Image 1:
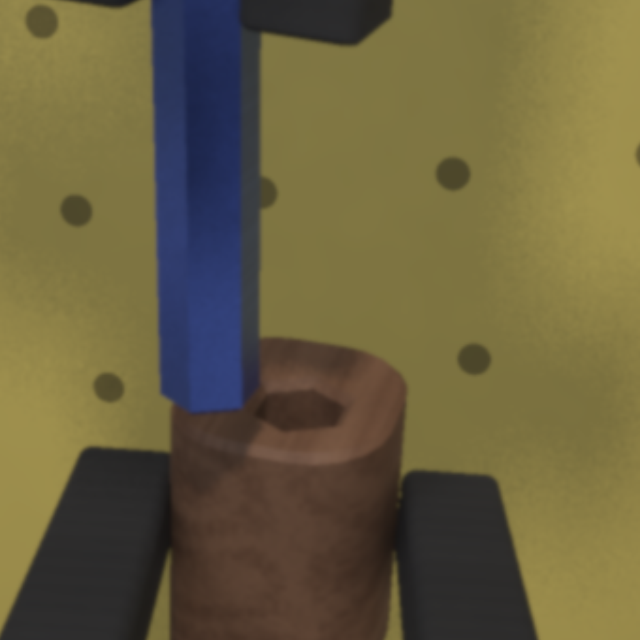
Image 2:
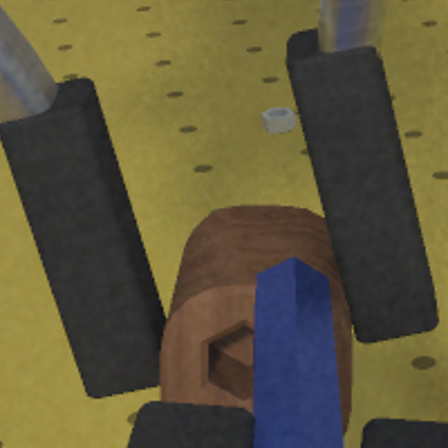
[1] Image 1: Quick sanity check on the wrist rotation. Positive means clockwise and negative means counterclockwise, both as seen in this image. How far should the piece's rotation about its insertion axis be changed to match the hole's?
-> -3.1°
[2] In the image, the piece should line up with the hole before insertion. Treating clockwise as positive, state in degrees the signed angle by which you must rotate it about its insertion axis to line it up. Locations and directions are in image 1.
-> -3.1°
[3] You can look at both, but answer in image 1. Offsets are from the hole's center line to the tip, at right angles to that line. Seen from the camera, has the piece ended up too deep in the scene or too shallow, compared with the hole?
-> Too shallow
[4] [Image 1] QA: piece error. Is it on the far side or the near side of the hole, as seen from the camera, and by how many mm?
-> Near side, 9 mm
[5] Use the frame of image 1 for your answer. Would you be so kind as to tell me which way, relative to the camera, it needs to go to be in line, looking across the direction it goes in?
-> Away from the camera
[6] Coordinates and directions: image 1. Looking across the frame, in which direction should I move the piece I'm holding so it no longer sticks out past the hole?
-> To the right.
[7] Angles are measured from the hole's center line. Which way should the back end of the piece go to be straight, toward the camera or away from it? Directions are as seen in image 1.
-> Toward the camera, by 1.6°.
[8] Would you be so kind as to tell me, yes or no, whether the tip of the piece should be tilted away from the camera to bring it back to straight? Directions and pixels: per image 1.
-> Yes
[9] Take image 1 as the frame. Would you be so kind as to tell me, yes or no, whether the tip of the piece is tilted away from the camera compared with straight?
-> No
